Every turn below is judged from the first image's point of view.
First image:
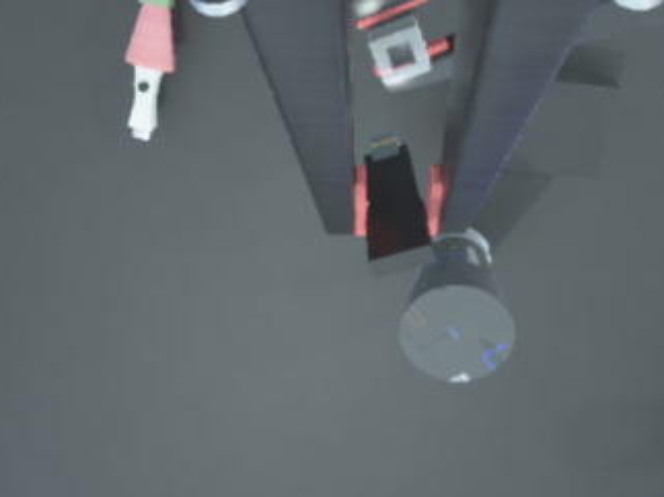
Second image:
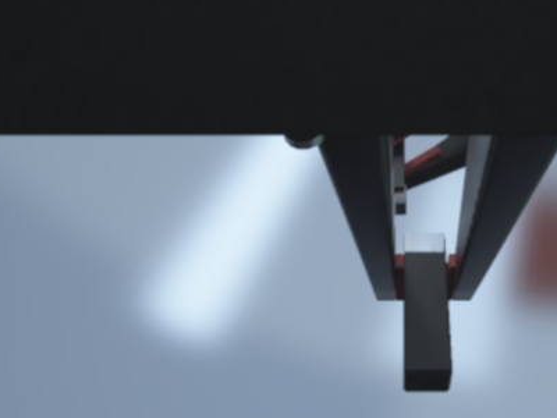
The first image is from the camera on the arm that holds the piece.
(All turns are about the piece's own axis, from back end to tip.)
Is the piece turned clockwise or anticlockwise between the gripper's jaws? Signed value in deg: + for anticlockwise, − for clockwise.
17
